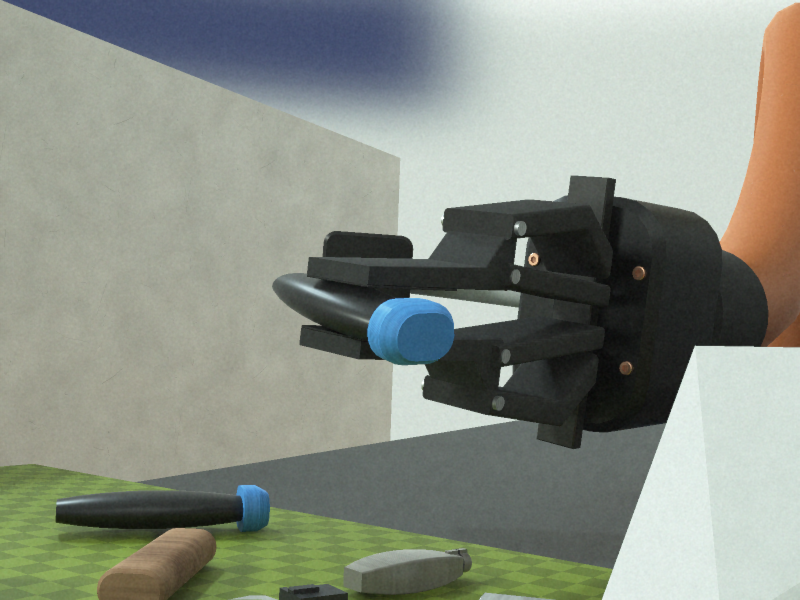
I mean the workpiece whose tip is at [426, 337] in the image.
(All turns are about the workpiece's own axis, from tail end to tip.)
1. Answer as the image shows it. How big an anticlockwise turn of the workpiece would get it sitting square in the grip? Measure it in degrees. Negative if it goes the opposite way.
-4

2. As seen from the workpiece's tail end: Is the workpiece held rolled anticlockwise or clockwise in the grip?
Clockwise

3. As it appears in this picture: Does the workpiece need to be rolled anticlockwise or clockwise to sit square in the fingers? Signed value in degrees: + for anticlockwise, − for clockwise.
-4
